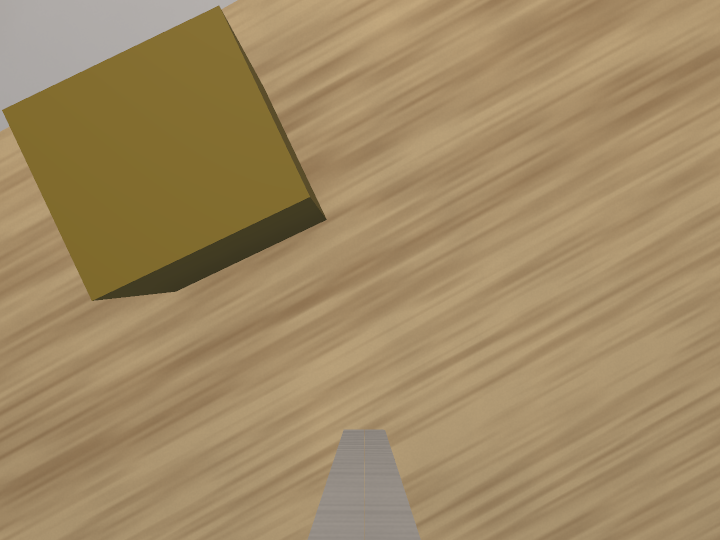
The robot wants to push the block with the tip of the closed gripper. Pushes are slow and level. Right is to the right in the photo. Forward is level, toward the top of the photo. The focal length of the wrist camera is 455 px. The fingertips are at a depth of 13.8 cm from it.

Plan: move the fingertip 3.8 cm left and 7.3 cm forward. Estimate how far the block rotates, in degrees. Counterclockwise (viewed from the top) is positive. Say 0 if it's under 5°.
8

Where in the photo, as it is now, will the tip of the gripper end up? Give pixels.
(241, 200)

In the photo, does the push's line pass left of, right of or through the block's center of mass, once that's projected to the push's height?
Right of it
